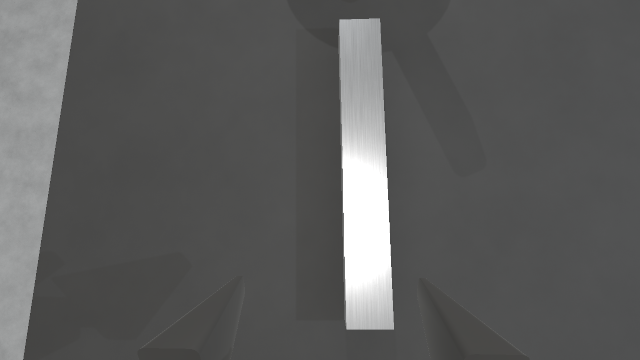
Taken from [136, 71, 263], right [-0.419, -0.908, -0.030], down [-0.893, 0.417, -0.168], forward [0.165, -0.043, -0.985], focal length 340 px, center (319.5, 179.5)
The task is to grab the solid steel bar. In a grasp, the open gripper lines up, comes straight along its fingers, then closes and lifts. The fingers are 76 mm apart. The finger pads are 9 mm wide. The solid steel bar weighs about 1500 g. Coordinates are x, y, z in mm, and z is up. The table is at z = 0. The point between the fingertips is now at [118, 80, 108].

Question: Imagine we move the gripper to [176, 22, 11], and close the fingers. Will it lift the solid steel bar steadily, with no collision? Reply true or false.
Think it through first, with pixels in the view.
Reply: Open fingertips: [316, 161] and [417, 161]
Their height above the table: 11 mm
Way in: clear.
The fingers overlap it by 26 mm from their tips.
Width at the pads: 30 mm
Once gripped, the pads press on it head-on.
Weight: about 1500 g
Center of mass: [362, 166]
The pads can hold that.
Answer: true
